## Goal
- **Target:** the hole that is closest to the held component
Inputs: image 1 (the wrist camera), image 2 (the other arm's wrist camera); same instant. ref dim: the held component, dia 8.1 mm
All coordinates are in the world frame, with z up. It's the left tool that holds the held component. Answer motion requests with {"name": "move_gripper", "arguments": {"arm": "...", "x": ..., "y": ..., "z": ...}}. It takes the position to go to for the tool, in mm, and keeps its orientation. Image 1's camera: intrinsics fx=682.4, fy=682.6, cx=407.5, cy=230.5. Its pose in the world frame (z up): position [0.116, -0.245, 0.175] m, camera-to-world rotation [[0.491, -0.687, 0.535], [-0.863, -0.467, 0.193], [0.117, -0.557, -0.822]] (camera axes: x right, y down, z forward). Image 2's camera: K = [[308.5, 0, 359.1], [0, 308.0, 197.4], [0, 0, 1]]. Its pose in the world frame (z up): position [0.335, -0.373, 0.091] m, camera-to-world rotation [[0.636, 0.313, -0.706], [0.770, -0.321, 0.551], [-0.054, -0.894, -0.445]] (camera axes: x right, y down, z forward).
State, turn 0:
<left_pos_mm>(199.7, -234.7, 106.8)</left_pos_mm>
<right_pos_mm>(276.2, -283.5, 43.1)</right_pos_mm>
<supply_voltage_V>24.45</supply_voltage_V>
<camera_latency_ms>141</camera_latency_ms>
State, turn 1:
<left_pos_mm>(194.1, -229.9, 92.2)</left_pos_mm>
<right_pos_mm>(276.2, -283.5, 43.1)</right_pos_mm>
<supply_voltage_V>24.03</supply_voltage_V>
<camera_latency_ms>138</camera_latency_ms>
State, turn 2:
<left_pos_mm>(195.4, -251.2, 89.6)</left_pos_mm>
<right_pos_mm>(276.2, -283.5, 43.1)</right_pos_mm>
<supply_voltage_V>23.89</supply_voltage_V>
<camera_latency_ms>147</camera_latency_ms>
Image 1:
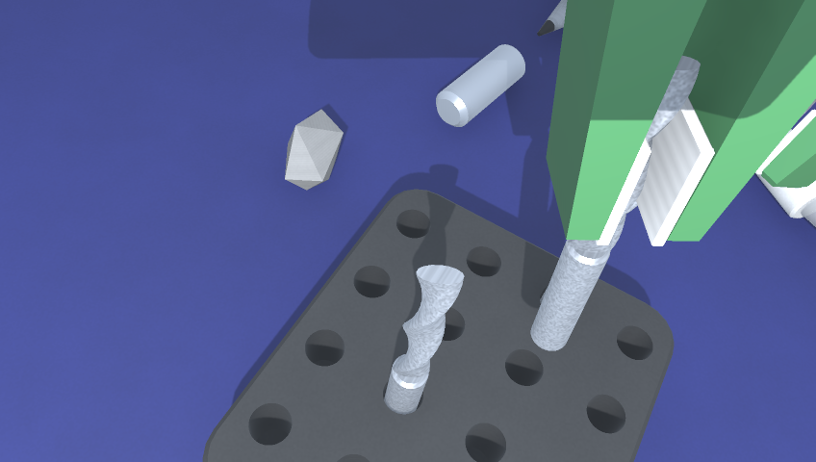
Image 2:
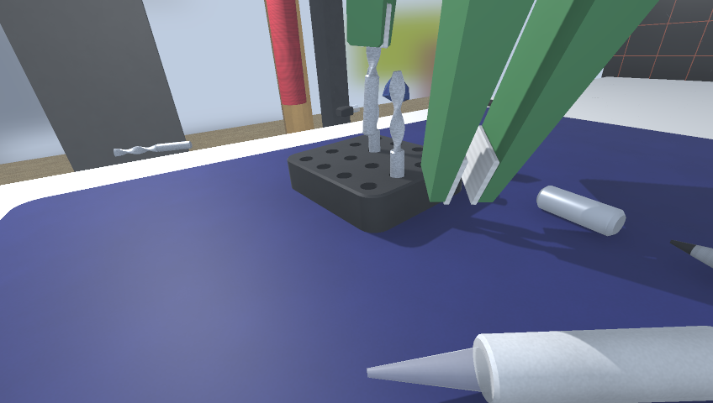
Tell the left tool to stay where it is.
{"name": "move_gripper", "arguments": {"arm": "left", "x": 195.4, "y": -251.2, "z": 89.6}}
